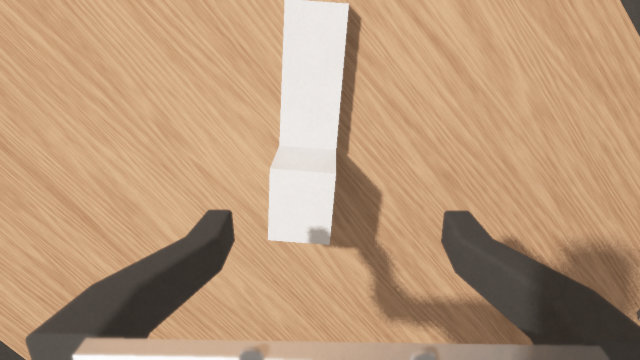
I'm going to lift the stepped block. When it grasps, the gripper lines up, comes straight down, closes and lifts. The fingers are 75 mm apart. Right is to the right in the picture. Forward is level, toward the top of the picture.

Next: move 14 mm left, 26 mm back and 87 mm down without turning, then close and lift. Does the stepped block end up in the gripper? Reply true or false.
true
